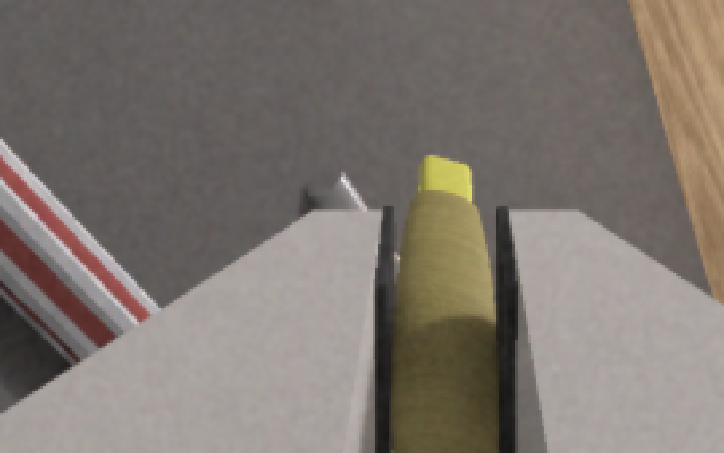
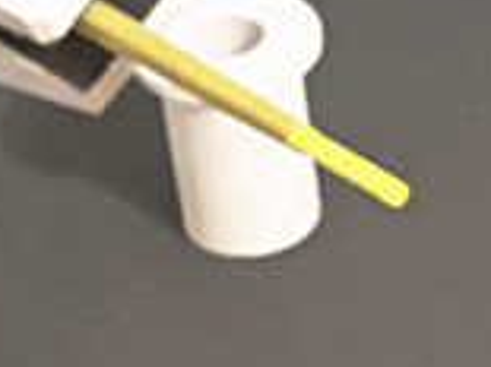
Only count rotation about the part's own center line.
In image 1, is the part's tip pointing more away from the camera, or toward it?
away
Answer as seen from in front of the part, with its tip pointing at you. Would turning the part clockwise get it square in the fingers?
yes
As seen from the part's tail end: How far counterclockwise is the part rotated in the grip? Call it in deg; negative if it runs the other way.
-16
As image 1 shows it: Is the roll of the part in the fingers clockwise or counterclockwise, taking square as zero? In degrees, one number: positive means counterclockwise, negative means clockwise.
-16
